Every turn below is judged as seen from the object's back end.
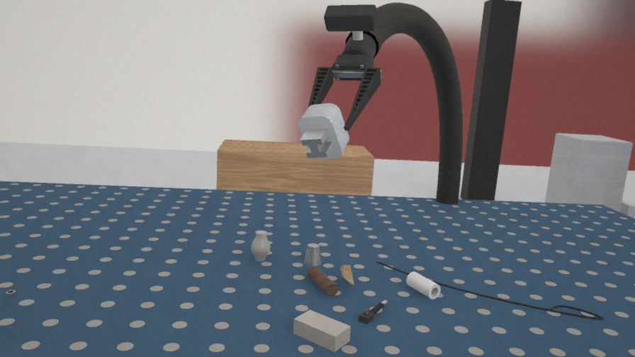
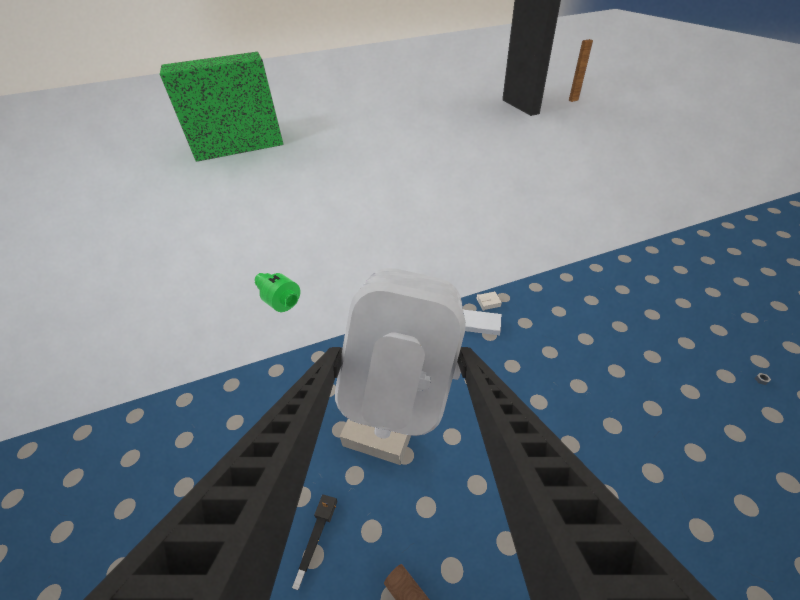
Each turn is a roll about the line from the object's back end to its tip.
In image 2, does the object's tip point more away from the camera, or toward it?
away

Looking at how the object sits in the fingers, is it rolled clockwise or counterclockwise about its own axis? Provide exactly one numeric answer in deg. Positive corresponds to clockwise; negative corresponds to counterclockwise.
+12
